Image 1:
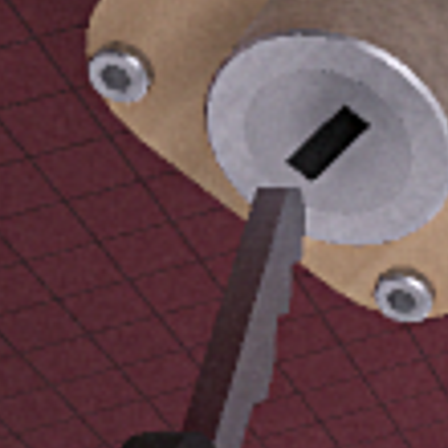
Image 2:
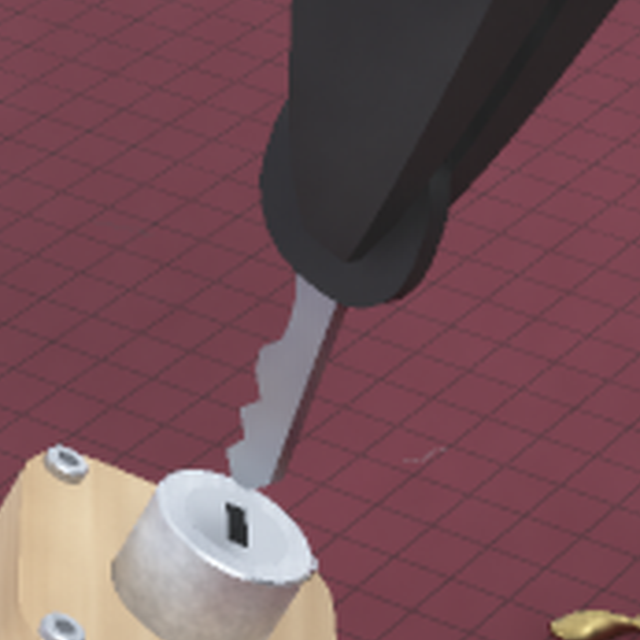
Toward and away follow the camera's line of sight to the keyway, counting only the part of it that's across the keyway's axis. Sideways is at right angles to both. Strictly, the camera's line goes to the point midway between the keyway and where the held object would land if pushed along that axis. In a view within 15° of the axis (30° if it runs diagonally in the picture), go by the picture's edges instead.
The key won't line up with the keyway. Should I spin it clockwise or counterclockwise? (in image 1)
Spin it 42° clockwise.
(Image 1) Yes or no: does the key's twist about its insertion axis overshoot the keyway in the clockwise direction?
No
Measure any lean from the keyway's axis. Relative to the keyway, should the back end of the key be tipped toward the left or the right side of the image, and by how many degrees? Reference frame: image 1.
Toward the left side, 10 degrees
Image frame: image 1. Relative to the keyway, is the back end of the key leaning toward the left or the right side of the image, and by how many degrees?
Toward the right side, 10 degrees
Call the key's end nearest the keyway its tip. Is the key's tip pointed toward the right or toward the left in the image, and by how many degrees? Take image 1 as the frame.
Toward the left, 10°
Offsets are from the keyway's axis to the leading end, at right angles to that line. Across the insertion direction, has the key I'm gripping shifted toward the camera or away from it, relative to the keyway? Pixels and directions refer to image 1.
It has shifted away from the camera.
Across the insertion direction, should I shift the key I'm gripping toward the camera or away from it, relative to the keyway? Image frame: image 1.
I should shift it toward the camera.
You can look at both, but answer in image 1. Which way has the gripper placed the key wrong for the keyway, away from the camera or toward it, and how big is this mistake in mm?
Away from the camera, 4 mm.
